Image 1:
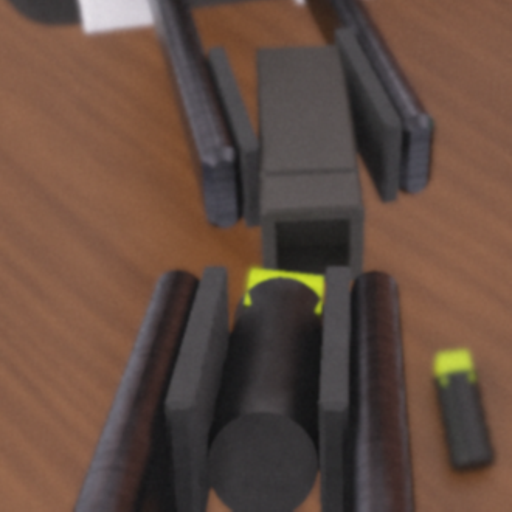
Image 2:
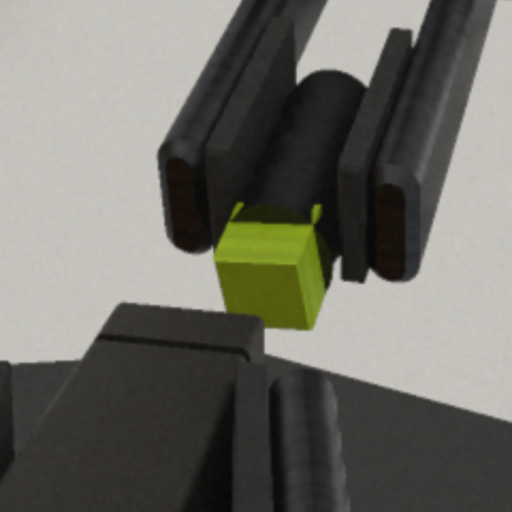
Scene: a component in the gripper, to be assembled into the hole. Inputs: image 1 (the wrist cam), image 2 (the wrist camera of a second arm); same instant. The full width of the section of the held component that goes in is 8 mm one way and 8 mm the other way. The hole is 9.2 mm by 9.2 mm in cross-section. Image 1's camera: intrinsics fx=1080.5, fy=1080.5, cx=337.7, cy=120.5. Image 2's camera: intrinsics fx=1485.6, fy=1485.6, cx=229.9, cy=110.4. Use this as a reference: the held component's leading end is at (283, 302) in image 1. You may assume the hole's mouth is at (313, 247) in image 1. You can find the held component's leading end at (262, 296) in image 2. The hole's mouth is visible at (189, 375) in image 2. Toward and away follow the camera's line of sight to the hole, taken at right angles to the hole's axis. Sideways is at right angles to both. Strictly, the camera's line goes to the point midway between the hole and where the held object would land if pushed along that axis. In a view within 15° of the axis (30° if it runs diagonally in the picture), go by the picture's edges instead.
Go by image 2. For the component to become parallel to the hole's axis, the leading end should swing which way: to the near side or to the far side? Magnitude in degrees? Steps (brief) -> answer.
Leading end at (262, 296)
20 mm back along its center line: (315, 165)
If it were straight, that would be at (298, 215)
The difference has a component of 56.5 px to the near side
At about 9.18 px/mm, that's 56.5 / 9.18 = 6.2 mm
Its tail end leans asin(6.2 / 20) = 18° that way, so its leading end points to the far side
Answer: Near side, 18°
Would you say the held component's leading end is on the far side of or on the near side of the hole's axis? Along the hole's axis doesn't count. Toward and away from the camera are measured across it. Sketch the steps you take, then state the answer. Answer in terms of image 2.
Image 2: leading end at (262, 296), hole at (189, 375)
Image 1: leading end at (283, 302), hole at (313, 247)
Let g be the gap along the axis, d the offset away from image 2's camera, and s the offset to the right in image 2
s ≈ 2.7 mm
In image 2 it looks 9.1 mm out along the axis: 0.51 g - 0.86 d + 0.02 s = 9.1
In image 1 it looks 5.9 mm out along the axis: 0.69 g + 0.68 d + 0.24 s = 5.9
Solving: g = 11.3 mm, d = -3.8 mm
Answer: Near side
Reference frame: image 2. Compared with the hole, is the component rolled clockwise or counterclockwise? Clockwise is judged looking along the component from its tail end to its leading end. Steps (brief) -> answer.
Across its leading end, its midline runs from (221, 294) to (302, 298)
Matched to the hole, that would run from (221, 290) to (303, 302)
So it's rolled about 7° clockwise
Answer: Clockwise
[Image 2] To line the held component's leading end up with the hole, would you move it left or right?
Left
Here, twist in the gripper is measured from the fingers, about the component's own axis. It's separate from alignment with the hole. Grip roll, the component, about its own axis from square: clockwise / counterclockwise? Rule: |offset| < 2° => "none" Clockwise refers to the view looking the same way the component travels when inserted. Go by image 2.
Clockwise
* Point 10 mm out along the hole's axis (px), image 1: (318, 307)
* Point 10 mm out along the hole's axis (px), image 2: (215, 324)
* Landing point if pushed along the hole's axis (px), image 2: (236, 353)
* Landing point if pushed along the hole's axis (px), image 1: (280, 234)
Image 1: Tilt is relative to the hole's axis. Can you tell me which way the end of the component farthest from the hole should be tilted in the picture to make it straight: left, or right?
Right
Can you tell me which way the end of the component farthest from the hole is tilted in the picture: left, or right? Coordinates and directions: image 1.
Left
